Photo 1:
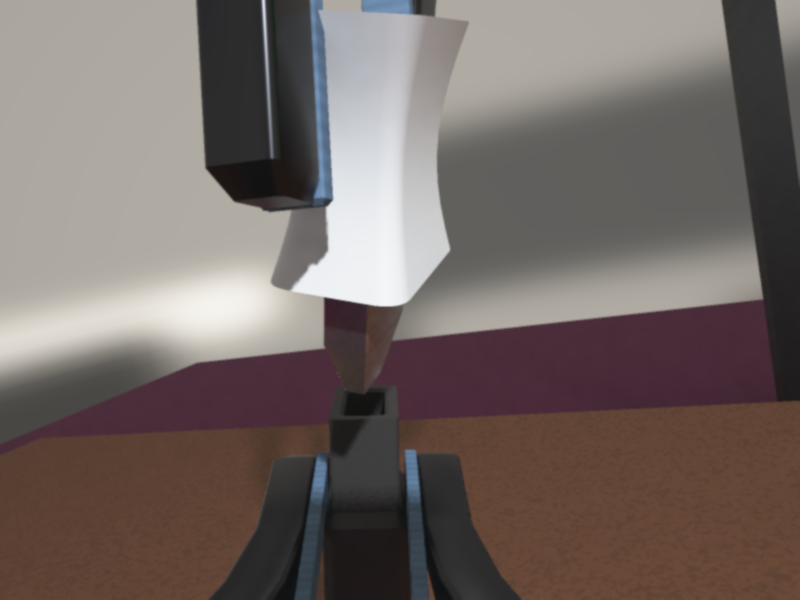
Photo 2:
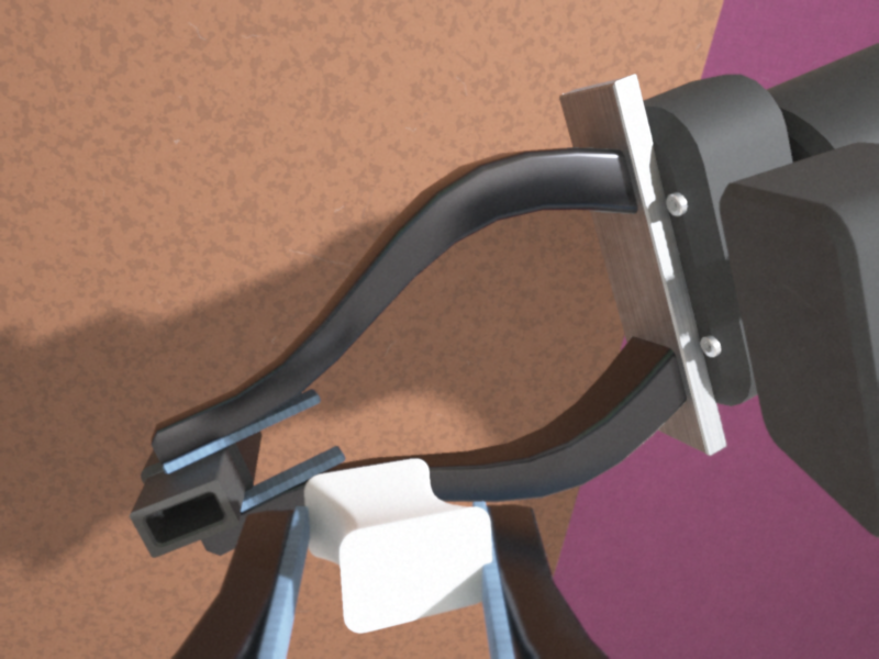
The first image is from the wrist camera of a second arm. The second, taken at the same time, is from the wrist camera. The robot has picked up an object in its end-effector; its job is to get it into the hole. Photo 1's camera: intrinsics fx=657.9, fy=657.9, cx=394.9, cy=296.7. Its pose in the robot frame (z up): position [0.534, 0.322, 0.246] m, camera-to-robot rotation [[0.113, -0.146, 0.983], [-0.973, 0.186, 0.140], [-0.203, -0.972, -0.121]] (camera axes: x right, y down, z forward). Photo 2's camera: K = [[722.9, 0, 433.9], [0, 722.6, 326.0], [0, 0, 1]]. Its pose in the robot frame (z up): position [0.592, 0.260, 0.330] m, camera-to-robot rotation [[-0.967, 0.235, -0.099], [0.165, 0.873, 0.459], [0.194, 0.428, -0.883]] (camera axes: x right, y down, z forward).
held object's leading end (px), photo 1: (363, 380)
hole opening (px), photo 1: (365, 401)
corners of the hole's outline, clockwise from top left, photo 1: (347, 389), (384, 388), (385, 414), (342, 415)
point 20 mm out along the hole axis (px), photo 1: (362, 273)
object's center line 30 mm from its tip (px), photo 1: (374, 82)
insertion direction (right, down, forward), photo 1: [0.02, 0.99, 0.15]
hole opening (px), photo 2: (184, 519)
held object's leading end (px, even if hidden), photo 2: (348, 481)
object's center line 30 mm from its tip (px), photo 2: (405, 551)
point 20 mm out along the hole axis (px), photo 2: (163, 584)
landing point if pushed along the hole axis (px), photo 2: (345, 451)
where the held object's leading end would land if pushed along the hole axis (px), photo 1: (366, 489)
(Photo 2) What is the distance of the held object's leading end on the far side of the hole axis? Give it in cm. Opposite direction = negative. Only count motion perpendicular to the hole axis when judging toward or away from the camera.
-1.64
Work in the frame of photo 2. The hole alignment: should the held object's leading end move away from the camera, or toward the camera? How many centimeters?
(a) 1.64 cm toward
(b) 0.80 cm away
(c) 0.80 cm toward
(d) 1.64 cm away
d
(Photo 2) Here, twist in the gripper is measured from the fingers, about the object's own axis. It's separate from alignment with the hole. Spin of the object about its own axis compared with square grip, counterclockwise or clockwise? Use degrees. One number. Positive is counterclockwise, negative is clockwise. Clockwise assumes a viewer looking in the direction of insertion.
+2
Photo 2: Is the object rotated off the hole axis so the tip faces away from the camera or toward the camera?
away
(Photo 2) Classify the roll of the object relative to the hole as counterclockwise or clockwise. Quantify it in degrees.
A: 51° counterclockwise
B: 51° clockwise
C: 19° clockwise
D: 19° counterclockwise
C
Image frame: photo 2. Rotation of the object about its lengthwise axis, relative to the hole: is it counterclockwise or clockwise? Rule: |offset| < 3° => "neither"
clockwise
